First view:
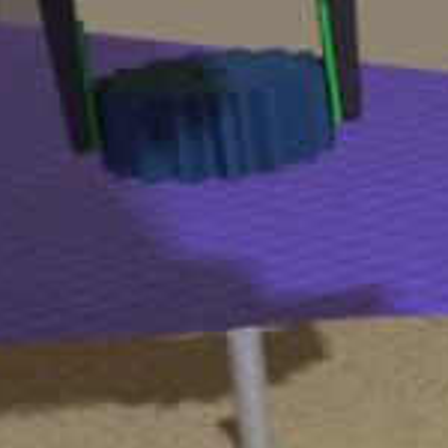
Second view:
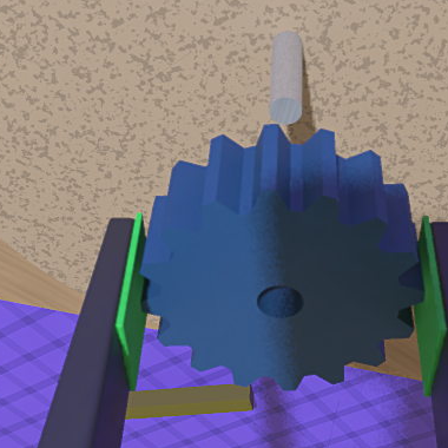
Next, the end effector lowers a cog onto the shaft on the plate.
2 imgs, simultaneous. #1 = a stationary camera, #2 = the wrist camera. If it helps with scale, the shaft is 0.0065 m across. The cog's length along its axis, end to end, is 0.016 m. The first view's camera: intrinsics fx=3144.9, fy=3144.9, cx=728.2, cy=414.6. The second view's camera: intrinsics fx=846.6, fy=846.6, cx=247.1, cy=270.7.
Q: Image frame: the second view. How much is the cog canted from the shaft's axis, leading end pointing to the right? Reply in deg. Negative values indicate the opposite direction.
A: 0
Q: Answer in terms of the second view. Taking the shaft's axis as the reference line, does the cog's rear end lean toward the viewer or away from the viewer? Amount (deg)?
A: 2 deg toward
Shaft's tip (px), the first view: (243, 331)
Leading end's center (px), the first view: (220, 155)
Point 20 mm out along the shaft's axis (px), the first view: (230, 231)
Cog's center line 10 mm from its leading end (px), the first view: (213, 104)
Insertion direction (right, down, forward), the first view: [0.08, 0.96, 0.28]
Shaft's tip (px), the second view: (285, 111)
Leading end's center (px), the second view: (281, 233)
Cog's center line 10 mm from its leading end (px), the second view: (280, 274)
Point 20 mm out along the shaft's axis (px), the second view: (283, 175)
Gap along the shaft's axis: 35.0 mm
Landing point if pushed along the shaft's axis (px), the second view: (285, 112)
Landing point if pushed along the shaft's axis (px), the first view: (243, 331)
